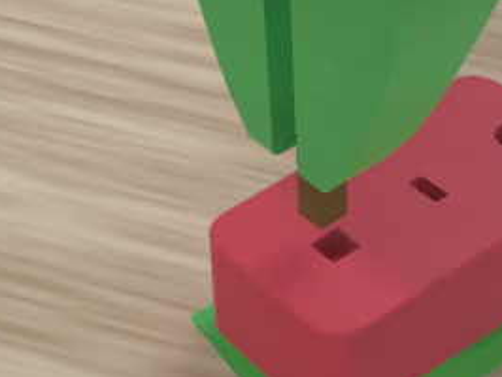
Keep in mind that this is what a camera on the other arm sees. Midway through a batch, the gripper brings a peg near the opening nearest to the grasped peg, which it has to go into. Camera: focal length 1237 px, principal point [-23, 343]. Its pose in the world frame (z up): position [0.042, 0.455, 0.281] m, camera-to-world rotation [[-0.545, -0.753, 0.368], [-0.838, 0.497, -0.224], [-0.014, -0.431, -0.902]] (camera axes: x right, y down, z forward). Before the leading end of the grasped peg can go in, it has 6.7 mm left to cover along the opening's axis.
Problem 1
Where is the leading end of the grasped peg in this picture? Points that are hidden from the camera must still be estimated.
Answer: [322, 213]
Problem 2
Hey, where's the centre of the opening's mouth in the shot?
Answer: [335, 244]
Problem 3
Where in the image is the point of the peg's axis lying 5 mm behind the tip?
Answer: [322, 196]
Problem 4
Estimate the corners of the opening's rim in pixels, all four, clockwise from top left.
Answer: [310, 243], [336, 228], [360, 245], [333, 262]
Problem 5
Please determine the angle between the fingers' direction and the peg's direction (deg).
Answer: 4°
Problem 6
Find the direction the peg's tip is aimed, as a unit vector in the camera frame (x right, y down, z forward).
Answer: [0.21, 0.68, 0.70]
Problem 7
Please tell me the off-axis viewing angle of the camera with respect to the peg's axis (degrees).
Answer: 48°
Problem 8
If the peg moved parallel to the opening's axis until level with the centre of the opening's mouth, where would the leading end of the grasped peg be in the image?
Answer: [322, 235]
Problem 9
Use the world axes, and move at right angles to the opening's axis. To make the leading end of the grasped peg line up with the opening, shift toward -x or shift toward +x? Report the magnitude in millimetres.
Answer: -x, 4 mm
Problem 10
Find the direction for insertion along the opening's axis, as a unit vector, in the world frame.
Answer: [-0.32, 0.00, -0.95]
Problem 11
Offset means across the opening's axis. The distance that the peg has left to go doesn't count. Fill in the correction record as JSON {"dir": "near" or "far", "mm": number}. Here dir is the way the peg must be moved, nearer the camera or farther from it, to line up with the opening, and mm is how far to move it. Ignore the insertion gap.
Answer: {"dir": "near", "mm": 3}
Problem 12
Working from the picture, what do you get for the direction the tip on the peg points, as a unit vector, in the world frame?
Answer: [-0.37, 0.00, -0.93]
